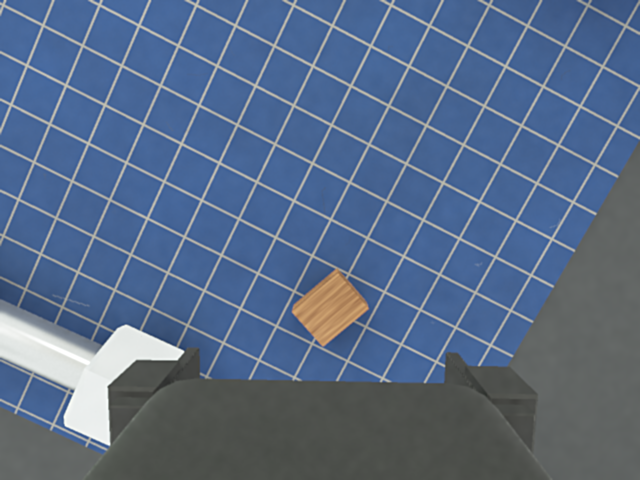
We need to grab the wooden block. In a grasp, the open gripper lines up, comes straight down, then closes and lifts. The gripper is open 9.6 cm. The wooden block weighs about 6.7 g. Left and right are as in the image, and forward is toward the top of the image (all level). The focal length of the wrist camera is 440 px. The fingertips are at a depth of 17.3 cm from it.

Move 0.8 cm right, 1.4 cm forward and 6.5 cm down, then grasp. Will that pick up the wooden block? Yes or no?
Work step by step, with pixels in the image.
Open fingertips: (247, 295) and (426, 299)
Their height above the table: 0.4 cm
Way in: clear.
The fingers overlap it by 1.0 cm from their tips.
Width at the pads: 3.8 cm
Once gripped, the pads press on it head-on.
Weight: about 6.7 g
Center of mass: (330, 306), 0.4 cm horizontally from the middle of where it's gripped
The pads can hold that.
Answer: Yes
